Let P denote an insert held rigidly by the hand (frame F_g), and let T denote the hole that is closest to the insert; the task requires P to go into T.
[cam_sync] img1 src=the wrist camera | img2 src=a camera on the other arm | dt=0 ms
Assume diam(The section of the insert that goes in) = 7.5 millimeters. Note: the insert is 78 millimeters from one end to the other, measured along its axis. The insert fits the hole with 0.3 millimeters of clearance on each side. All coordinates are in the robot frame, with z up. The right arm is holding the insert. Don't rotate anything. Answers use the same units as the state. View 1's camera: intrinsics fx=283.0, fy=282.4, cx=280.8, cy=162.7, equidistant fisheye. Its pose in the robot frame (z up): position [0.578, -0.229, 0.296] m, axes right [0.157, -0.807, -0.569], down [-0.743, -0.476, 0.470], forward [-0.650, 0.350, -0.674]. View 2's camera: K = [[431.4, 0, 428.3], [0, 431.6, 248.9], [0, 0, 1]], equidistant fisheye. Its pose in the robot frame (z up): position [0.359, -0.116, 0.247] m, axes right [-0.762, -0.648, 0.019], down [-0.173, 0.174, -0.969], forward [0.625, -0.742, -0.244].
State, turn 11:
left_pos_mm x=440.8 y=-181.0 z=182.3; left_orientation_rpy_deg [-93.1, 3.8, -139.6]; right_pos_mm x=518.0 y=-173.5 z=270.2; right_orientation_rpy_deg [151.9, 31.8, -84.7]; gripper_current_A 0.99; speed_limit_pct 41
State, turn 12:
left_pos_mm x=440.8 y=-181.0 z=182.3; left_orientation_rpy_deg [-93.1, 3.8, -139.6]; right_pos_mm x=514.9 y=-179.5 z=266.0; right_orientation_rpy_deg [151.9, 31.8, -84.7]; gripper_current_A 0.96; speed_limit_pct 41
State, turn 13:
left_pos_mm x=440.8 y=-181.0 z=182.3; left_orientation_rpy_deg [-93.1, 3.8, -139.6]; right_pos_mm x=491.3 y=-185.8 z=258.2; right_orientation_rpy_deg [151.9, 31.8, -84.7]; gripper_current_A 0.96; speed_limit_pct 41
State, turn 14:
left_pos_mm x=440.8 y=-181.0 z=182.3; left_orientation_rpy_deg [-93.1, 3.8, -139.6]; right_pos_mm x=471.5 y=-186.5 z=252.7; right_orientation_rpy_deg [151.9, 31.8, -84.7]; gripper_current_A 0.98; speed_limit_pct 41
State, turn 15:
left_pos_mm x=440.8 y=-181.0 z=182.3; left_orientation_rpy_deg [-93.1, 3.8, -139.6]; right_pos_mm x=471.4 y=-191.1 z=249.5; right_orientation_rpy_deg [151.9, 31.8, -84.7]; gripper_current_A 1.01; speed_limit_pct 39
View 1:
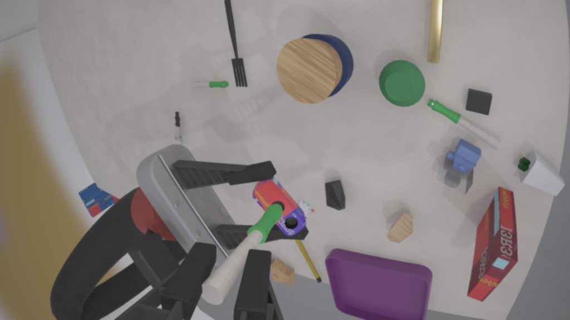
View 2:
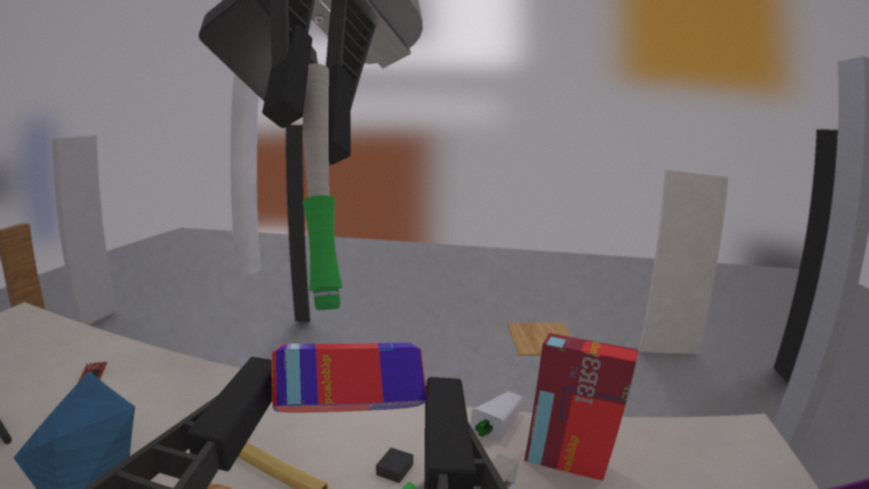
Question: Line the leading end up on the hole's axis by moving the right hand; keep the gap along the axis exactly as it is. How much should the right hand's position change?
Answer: x=-2.6 y=-1.5 z=1.0
